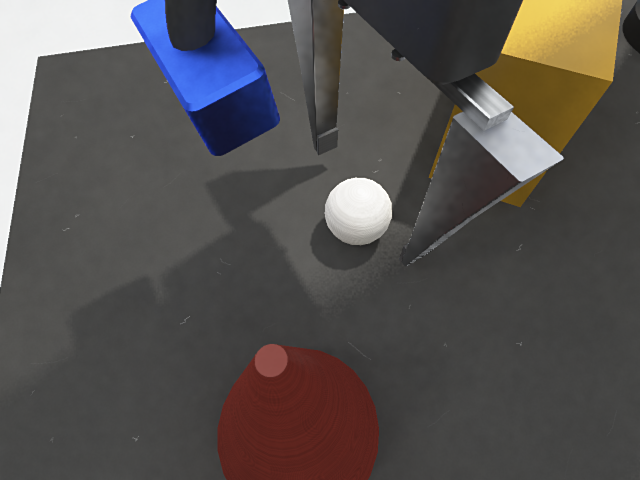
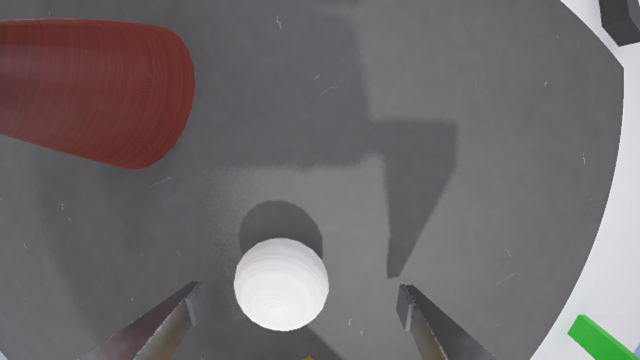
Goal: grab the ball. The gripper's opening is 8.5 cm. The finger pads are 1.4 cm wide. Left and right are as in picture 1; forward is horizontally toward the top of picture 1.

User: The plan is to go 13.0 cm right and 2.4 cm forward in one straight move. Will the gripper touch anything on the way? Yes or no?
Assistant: Yes
